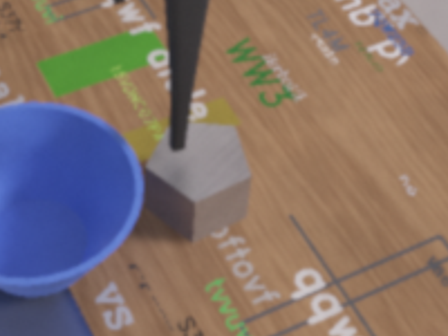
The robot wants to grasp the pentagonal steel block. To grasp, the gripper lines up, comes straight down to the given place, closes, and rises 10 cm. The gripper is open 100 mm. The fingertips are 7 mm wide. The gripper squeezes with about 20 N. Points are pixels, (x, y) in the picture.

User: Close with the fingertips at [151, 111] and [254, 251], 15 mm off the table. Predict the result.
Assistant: It's held firmly, and lifts cleanly.
